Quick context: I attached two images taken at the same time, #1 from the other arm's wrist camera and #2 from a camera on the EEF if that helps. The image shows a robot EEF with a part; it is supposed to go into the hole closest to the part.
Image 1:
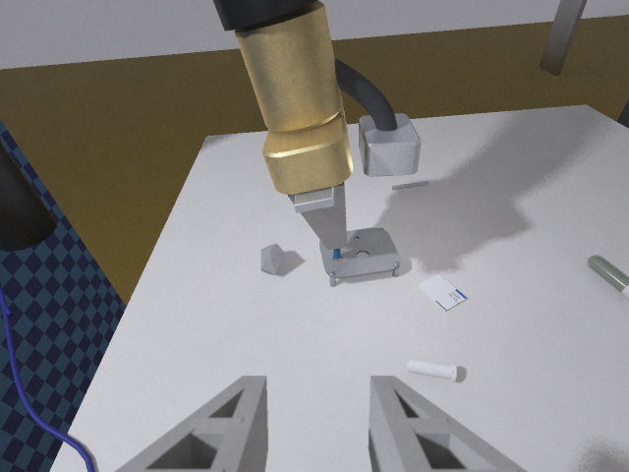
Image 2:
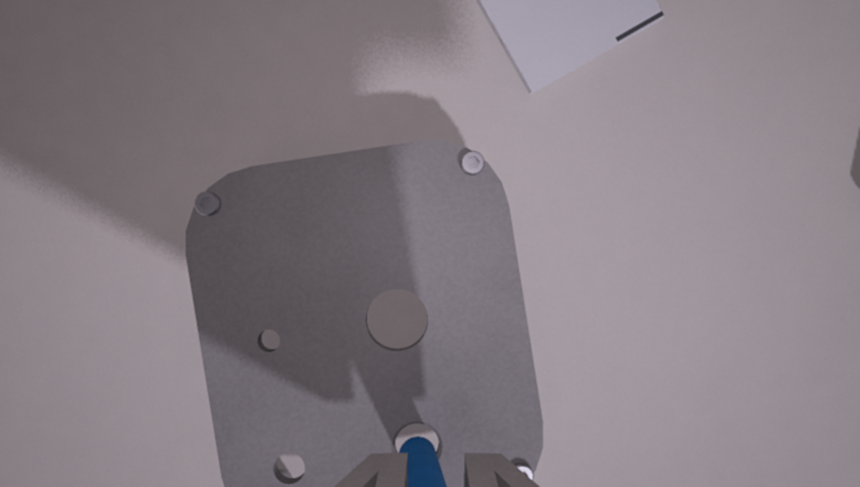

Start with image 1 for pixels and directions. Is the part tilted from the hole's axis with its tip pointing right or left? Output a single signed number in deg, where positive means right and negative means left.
-2
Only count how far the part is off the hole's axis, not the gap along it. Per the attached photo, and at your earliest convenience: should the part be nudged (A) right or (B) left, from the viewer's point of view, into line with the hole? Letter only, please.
A
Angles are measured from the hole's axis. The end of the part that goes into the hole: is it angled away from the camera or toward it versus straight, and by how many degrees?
Away from the camera, 4°
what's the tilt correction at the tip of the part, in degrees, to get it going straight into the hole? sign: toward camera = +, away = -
+4°
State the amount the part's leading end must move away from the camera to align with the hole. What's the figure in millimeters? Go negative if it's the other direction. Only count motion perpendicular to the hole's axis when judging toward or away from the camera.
0.0
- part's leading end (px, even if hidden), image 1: [336, 256]
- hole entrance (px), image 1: [337, 258]
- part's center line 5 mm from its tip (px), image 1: [336, 253]
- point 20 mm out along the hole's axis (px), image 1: [337, 241]
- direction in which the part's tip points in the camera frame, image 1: [0.04, 0.71, 0.71]
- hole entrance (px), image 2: [417, 446]
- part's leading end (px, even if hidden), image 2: [416, 454]
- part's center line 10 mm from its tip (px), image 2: [422, 478]
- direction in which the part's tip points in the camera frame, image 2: [-0.11, 0.02, 0.99]
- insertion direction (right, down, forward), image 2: [-0.03, 0.00, 1.00]
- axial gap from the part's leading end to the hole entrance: 1.5 mm
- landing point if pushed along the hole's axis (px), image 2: [416, 450]
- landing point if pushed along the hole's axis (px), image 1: [336, 258]
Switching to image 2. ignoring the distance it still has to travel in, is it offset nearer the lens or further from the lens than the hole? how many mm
further from the lens, 0.7 mm
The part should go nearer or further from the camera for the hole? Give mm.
Nearer, 0.7 mm.
